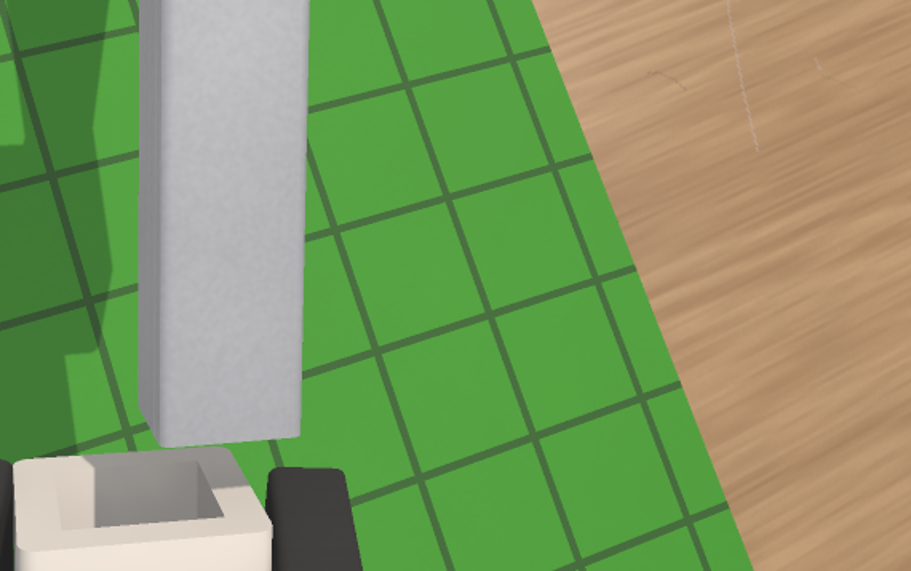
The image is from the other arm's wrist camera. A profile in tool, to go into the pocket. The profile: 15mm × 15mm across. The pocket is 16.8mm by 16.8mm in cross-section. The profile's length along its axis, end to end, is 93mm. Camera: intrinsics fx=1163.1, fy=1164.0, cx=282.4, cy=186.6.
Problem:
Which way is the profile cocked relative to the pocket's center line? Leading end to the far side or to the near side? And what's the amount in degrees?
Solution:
0°
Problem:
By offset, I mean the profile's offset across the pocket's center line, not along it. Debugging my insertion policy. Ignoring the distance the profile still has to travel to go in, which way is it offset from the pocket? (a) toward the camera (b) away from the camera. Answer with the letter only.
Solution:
a
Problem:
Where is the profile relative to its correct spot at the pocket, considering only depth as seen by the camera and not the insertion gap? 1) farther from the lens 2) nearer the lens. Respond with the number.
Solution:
2
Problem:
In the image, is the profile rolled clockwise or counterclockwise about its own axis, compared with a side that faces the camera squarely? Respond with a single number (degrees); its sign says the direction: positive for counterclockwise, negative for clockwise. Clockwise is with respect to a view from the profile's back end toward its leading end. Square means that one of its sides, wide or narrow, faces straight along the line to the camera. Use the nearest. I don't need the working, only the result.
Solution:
13
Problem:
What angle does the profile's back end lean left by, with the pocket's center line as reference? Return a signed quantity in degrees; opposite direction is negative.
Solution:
0
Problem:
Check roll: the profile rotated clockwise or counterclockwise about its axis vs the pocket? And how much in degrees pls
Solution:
Counterclockwise, 2°
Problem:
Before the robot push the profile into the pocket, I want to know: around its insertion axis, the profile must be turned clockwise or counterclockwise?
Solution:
Clockwise
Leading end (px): (216, 419)
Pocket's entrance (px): (134, 492)
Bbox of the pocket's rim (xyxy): [53, 460, 224, 530]
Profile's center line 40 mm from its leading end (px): (220, 47)
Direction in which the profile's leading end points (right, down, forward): [-0.02, 0.99, 0.13]
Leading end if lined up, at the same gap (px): (135, 417)
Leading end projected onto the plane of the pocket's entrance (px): (215, 494)
